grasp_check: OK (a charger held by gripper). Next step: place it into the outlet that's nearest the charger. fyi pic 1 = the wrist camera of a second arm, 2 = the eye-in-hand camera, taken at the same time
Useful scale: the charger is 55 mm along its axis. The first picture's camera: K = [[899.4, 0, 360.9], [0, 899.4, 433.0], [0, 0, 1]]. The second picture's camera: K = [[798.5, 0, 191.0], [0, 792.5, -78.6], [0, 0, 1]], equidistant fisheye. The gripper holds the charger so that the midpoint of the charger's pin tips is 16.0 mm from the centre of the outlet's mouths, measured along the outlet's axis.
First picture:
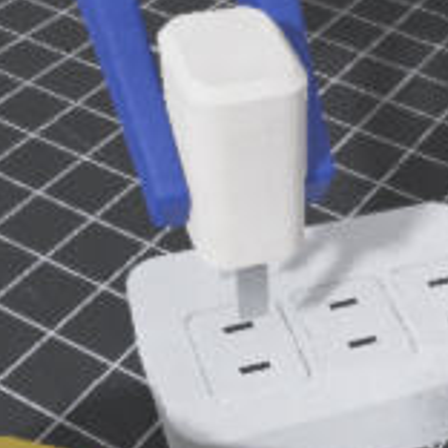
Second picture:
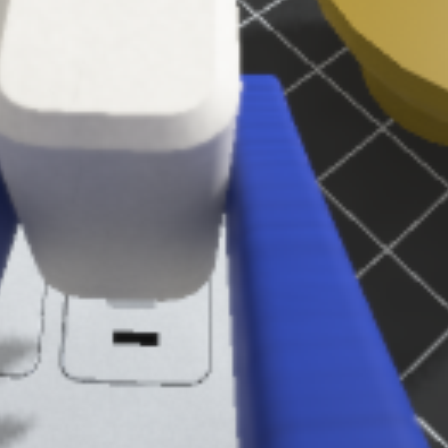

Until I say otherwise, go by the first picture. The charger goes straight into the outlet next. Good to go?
Yes. It's lined up and straight, so guide it straight in.

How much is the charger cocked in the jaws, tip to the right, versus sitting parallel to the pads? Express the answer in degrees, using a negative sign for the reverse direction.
1

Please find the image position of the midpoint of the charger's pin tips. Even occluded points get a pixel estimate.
[244, 296]

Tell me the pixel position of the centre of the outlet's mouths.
[246, 347]

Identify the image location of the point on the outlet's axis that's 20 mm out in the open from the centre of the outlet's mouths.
[243, 281]

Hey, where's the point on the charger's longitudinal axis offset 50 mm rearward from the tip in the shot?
[232, 75]

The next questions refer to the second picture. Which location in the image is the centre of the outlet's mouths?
[137, 300]

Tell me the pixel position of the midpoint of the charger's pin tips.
[133, 261]

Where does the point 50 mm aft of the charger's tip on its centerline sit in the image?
[114, 40]

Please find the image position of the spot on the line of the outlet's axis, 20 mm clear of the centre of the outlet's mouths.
[132, 252]

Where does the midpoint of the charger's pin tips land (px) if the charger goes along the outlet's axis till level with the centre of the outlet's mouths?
[137, 298]

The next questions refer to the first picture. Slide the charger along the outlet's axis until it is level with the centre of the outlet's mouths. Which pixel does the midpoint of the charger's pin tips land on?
[246, 348]
